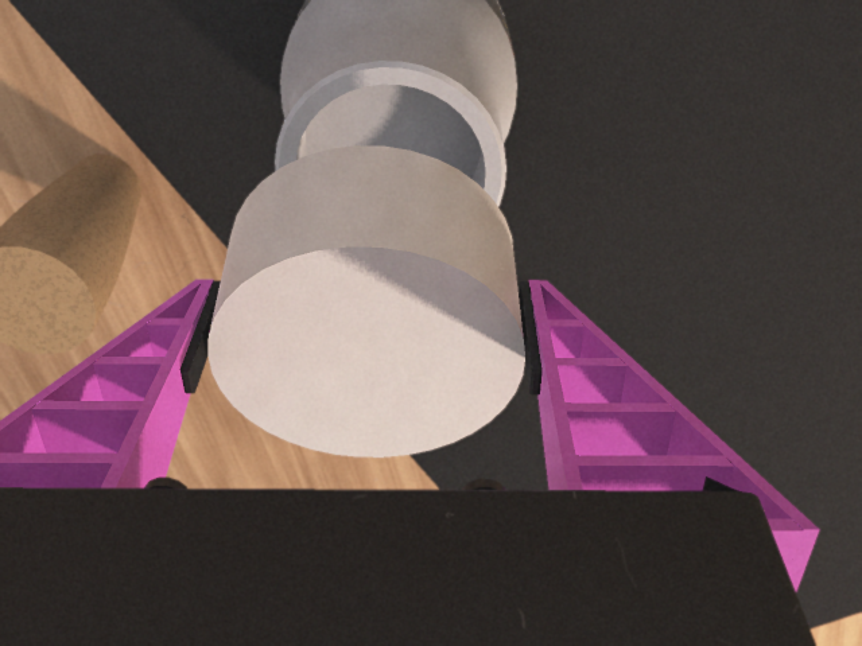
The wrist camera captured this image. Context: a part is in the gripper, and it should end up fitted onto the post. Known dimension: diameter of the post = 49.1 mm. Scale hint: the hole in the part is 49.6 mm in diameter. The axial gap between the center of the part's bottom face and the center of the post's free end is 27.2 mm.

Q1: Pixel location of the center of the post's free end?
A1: (390, 176)
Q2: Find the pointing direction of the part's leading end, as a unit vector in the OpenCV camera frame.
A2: [-0.01, -0.72, 0.69]
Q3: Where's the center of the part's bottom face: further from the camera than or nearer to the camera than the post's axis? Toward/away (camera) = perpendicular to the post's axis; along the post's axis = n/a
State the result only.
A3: further
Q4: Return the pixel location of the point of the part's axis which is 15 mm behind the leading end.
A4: (370, 318)
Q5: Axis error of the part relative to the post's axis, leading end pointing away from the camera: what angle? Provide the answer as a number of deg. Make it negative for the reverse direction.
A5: -10
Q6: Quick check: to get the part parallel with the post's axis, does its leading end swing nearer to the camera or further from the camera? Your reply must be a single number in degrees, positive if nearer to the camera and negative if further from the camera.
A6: -10
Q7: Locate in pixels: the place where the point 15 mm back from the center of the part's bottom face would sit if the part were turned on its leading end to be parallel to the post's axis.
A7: (367, 306)
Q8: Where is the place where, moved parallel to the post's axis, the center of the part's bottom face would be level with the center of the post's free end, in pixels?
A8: (380, 195)
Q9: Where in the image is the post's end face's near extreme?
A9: (402, 68)
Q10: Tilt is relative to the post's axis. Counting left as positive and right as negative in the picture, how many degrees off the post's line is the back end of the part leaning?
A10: -2°
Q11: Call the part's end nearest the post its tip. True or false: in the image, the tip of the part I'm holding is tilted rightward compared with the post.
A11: False
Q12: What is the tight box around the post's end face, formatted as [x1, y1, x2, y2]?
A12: [279, 67, 501, 270]
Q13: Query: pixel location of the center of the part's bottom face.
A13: (372, 262)
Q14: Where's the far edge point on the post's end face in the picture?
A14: (380, 269)
